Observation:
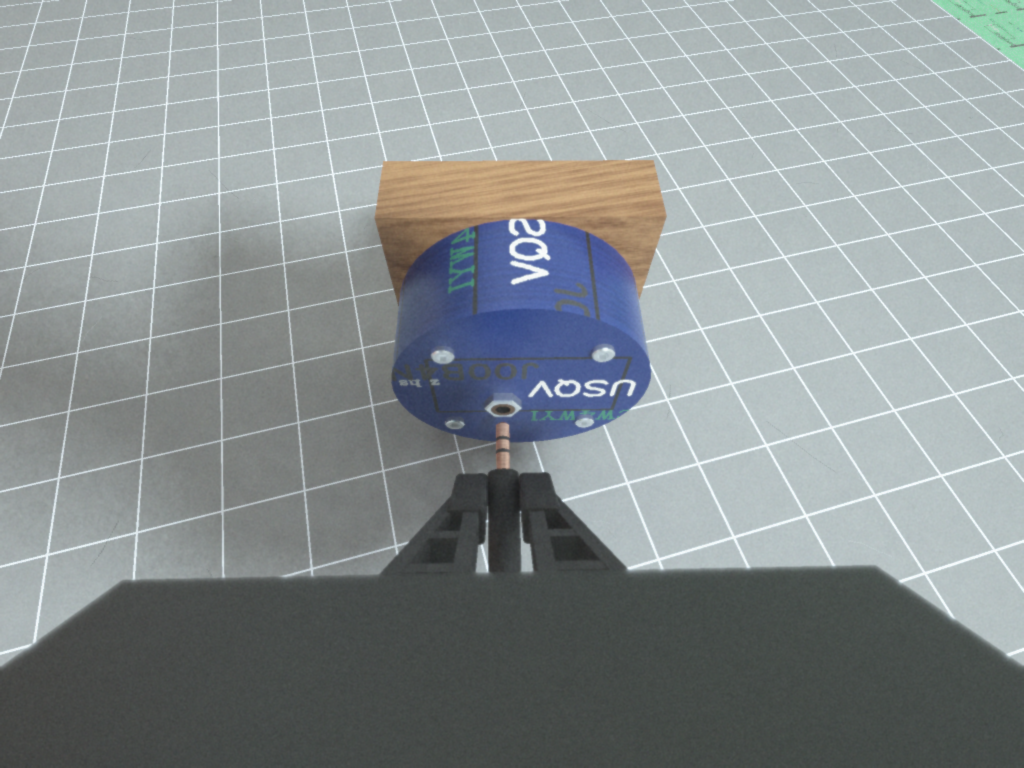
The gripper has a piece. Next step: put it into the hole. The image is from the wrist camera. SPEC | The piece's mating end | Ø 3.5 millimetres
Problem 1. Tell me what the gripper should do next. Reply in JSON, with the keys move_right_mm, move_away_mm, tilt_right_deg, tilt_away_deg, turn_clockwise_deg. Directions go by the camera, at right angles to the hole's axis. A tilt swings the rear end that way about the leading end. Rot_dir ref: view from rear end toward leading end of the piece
{"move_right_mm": 0.2, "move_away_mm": 0.0, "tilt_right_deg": 0, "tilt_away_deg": 0, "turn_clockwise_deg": 0}
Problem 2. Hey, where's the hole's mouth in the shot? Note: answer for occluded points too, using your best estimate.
(503, 409)
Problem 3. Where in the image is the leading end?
(502, 424)
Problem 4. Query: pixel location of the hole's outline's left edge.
(495, 409)
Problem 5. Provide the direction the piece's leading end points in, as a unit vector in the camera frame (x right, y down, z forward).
[-0.02, -0.87, 0.50]
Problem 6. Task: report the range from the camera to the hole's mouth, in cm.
14.6 cm
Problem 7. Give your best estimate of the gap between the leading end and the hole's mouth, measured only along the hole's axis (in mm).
4.4 mm
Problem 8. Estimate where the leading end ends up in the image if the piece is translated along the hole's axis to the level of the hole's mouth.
(502, 409)
